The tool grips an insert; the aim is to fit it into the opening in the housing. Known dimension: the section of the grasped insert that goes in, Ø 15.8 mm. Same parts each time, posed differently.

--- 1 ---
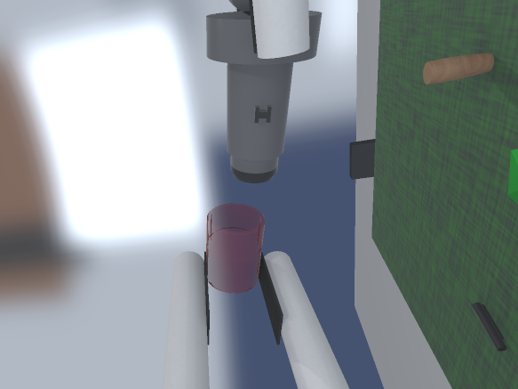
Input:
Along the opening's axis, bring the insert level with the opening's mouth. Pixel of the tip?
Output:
(249, 212)
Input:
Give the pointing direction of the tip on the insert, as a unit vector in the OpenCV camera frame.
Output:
[0.04, 0.84, 0.54]
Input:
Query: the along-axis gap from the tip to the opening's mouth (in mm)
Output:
15.4 mm

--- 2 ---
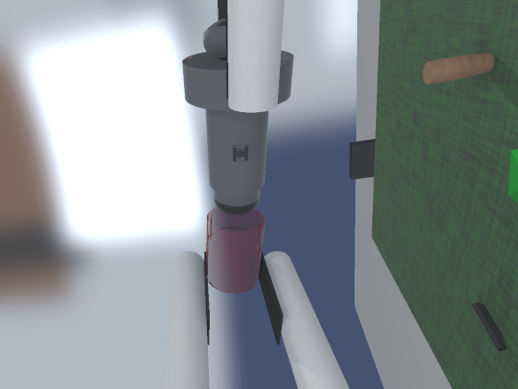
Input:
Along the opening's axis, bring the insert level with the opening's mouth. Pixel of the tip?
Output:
(235, 216)
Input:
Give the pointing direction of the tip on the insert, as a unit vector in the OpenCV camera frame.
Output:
[0.06, 0.83, 0.55]
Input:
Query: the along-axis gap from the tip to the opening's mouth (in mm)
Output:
5.0 mm

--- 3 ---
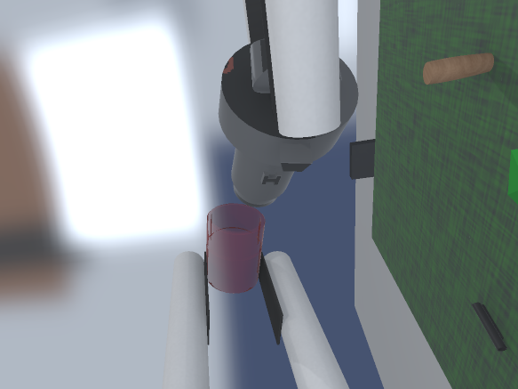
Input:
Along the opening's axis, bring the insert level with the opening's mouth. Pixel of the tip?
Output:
(252, 215)
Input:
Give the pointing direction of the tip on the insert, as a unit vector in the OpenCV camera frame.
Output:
[-0.01, 0.43, 0.90]
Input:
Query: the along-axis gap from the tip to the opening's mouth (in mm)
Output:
10.6 mm

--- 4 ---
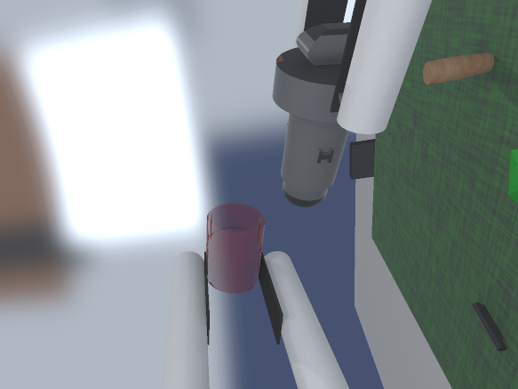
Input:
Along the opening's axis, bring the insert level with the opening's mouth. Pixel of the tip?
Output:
(301, 205)
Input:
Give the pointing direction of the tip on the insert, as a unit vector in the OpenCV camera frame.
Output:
[0.03, 0.73, 0.68]
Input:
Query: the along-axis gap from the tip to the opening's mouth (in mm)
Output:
4.3 mm

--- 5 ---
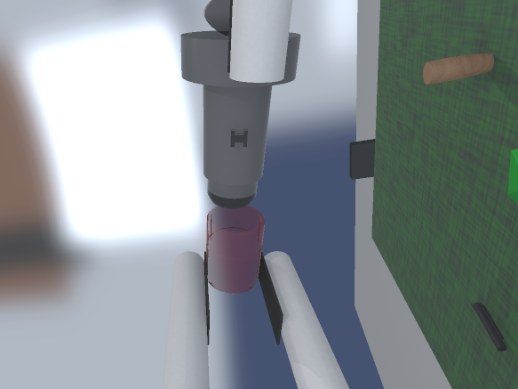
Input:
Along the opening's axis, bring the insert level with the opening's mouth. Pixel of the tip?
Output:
(229, 227)
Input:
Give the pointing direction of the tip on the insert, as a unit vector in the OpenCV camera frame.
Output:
[0.01, 0.86, 0.51]
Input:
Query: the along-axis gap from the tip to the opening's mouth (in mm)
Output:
11.3 mm

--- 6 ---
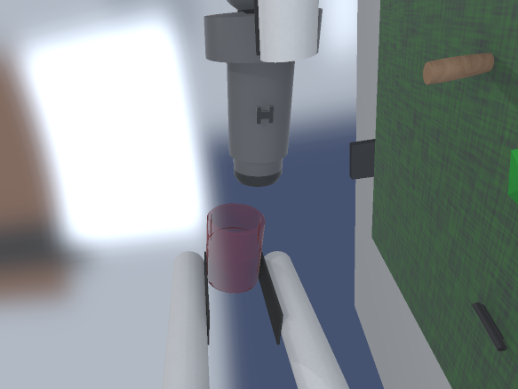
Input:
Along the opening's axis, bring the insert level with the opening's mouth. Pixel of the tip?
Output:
(253, 218)
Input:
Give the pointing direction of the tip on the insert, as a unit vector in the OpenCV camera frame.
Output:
[0.07, 0.85, 0.52]
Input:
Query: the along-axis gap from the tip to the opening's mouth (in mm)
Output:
16.0 mm

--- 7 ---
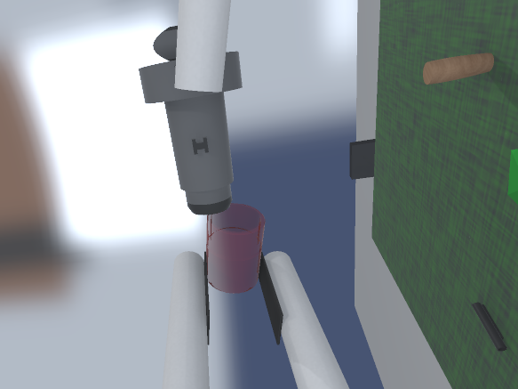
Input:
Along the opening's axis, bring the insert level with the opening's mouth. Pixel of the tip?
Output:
(210, 217)
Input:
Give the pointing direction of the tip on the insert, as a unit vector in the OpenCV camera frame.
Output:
[0.16, 0.92, 0.35]
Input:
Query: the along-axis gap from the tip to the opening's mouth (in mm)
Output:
4.2 mm

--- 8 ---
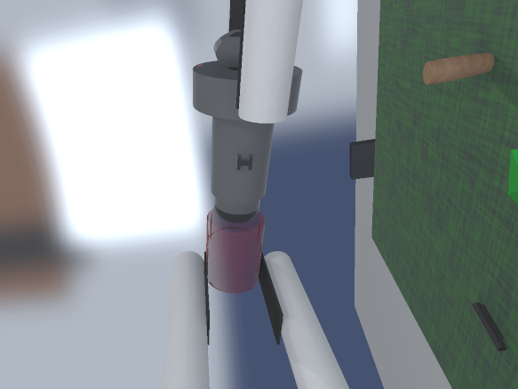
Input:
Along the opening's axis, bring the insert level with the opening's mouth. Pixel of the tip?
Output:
(235, 217)
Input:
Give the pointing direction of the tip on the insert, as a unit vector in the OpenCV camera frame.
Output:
[0.00, 0.84, 0.54]
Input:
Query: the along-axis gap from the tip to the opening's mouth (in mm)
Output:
2.0 mm
